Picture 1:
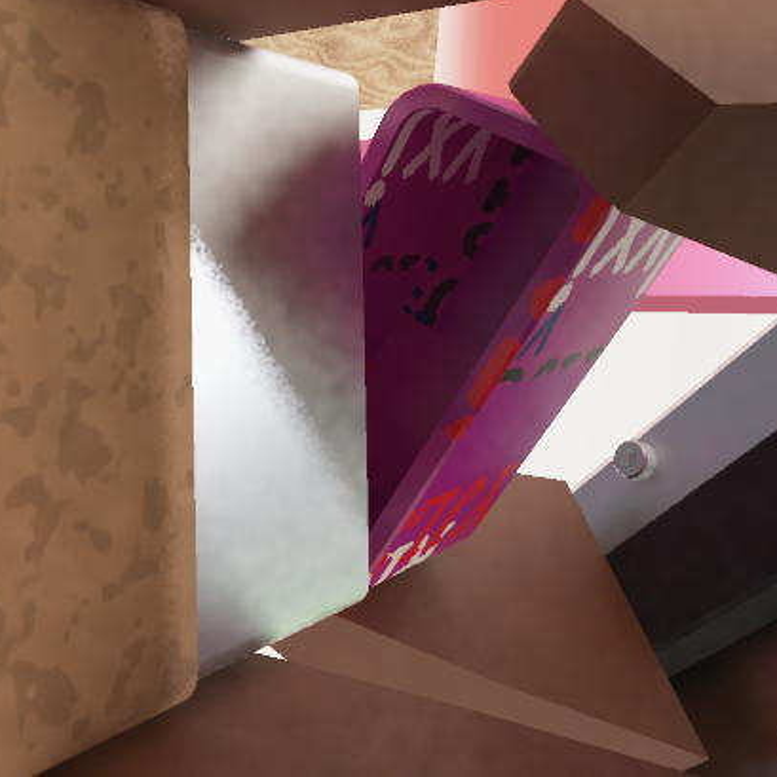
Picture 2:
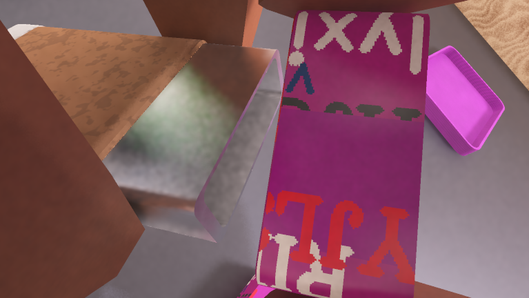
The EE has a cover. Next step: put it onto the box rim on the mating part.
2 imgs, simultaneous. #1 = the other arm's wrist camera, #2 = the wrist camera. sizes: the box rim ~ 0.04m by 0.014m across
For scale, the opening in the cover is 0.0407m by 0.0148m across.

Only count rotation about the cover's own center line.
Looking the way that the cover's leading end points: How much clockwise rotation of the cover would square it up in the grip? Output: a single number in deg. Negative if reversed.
-10.5
